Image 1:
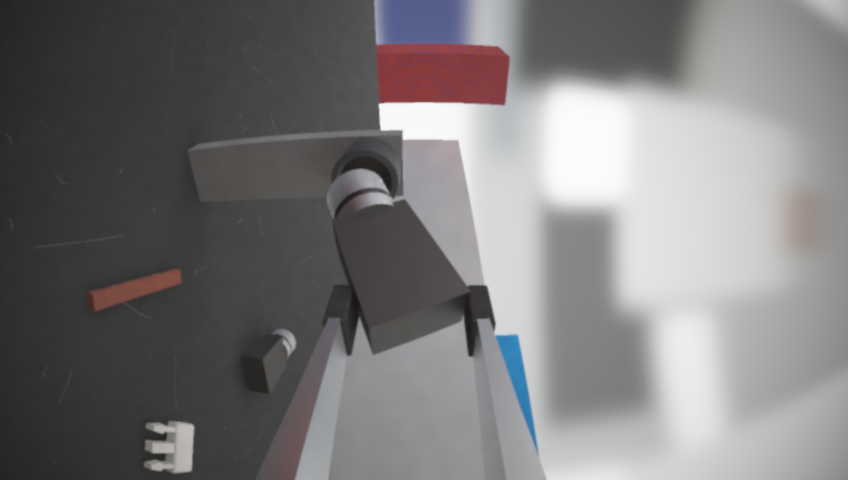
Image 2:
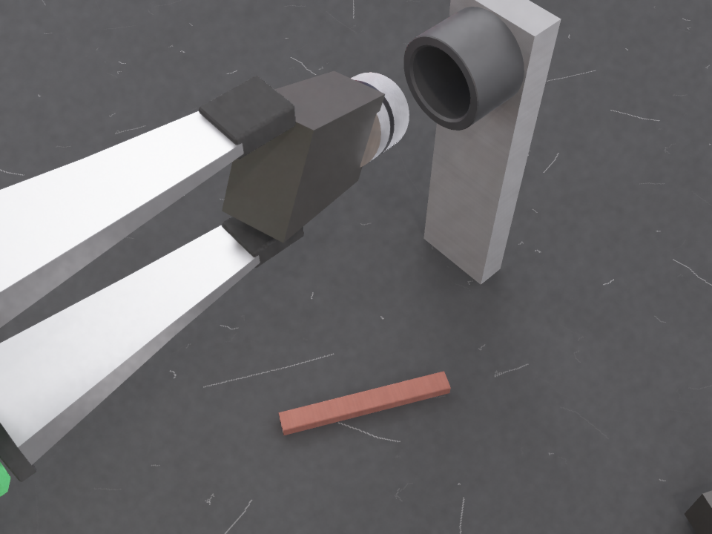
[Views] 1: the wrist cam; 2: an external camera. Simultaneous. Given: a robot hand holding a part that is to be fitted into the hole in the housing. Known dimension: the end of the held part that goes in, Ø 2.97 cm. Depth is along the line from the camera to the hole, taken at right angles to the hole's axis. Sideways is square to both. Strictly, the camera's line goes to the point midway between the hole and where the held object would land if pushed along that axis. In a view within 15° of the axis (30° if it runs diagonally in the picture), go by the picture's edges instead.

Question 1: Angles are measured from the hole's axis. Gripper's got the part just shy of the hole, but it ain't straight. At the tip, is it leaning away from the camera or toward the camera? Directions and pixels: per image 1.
Toward
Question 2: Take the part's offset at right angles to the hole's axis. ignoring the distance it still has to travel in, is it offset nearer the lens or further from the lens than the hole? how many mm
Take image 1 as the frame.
nearer the lens, 6 mm
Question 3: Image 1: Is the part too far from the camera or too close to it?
Too close to the camera, by 6 mm.
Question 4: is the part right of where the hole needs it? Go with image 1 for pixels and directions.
no
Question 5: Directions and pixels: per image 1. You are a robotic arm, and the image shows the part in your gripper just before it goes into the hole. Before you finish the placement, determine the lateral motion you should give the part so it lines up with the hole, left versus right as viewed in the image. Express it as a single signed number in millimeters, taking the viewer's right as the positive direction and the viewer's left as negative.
+3 mm
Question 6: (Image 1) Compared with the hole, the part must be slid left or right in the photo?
Right
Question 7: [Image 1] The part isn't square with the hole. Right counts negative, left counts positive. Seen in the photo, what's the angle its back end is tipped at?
-30°
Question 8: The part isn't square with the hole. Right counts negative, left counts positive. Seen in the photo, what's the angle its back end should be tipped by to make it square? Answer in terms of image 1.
30°
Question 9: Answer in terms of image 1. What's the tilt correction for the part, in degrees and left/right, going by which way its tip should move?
30° right
